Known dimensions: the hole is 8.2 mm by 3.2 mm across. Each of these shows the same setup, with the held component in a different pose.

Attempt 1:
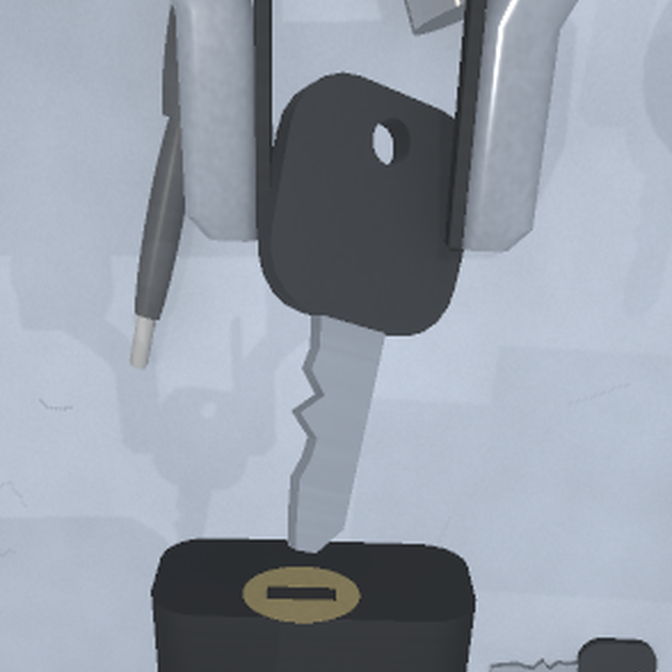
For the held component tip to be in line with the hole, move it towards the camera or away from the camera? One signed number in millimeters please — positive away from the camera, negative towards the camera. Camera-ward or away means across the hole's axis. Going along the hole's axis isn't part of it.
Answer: +4

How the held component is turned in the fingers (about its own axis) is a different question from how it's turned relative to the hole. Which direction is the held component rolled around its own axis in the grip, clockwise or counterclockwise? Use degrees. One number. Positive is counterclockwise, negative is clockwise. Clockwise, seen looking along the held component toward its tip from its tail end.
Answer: +23

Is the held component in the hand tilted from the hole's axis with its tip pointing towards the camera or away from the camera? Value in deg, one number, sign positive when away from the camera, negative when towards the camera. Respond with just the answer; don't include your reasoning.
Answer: -19

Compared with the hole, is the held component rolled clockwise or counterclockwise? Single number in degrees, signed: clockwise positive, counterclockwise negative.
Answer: -21

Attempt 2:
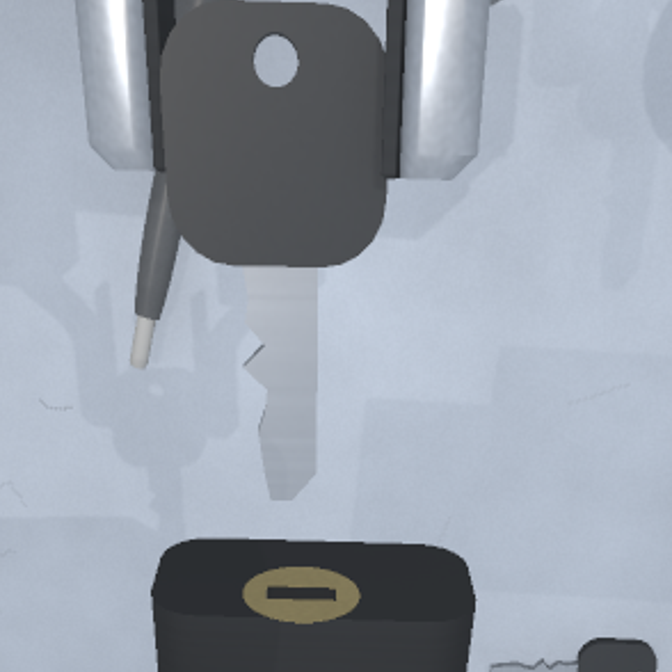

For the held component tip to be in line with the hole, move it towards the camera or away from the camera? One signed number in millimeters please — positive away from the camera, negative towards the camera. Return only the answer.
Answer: -1

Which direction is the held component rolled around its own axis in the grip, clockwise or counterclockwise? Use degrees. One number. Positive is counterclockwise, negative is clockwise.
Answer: +15

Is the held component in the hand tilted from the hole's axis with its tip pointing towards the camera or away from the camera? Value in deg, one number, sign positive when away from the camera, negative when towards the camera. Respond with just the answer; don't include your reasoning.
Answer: -5

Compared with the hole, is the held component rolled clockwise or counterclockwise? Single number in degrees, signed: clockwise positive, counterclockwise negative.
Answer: -2

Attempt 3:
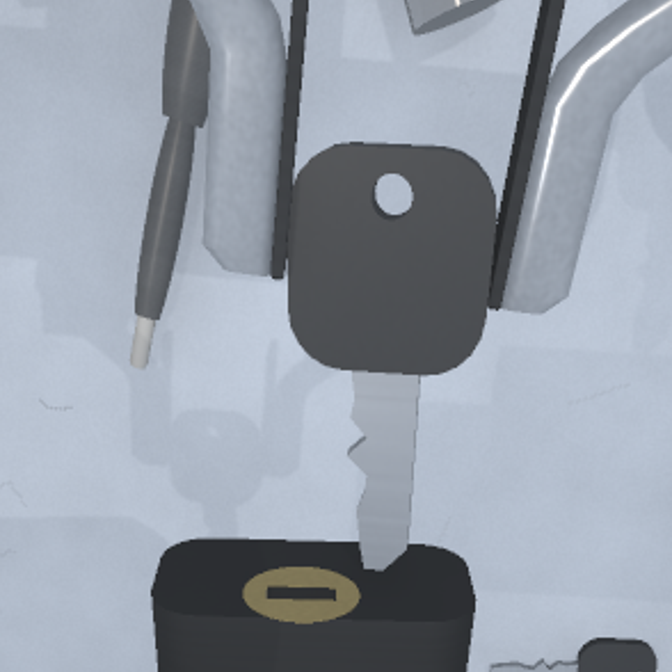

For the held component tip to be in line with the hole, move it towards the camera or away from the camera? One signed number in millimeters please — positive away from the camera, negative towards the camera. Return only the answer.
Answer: -6

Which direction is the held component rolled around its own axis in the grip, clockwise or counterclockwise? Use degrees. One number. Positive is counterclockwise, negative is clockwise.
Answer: -9

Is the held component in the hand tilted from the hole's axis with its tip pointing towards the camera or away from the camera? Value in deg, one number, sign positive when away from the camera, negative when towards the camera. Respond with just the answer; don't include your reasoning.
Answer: -1

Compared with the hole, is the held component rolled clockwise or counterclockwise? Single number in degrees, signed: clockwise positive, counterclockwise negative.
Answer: +9

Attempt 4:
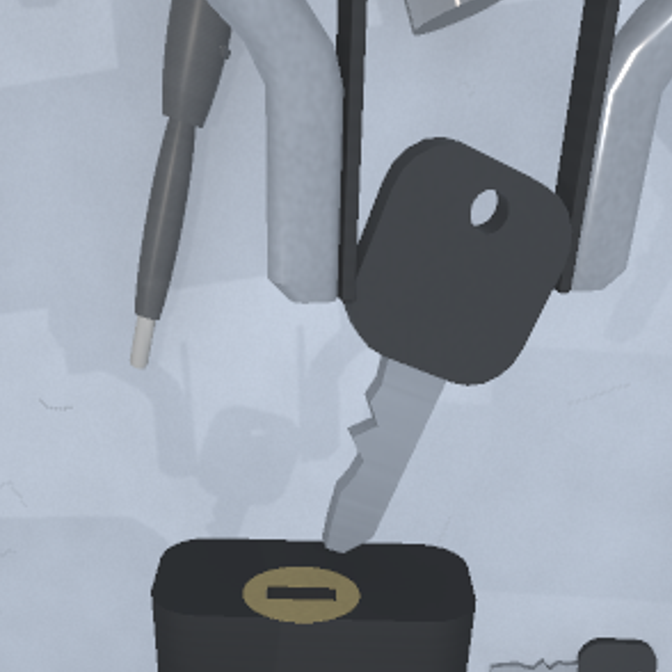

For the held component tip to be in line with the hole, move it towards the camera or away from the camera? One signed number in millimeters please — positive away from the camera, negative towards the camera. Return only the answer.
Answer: -8

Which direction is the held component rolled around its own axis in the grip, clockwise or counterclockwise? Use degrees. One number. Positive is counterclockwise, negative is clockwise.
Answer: -4

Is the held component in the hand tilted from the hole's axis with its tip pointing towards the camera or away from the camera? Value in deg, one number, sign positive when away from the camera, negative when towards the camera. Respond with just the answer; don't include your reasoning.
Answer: -1

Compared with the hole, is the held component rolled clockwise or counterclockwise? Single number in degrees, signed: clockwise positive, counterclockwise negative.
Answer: -12

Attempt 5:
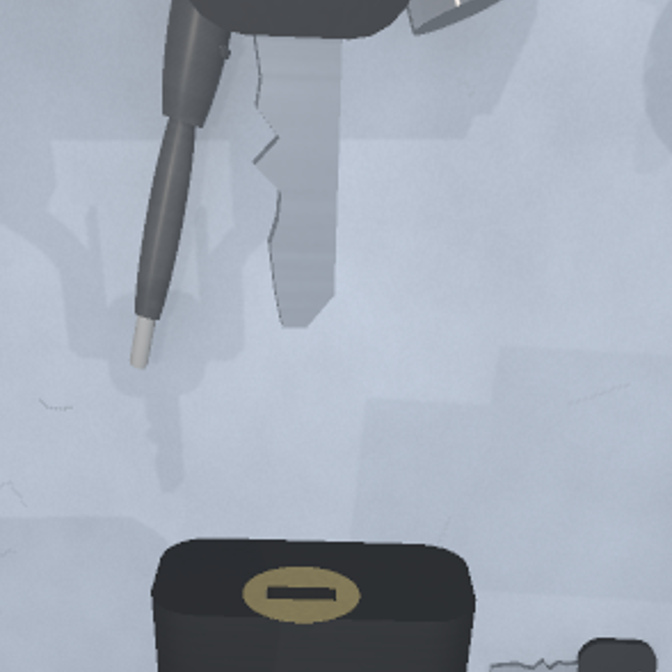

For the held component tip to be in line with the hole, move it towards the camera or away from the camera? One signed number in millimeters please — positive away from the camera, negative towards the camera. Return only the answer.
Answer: 0

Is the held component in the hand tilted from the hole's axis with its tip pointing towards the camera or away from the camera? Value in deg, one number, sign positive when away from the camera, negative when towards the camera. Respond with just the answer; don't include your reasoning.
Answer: 0

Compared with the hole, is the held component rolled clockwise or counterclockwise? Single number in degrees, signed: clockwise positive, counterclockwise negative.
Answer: -8
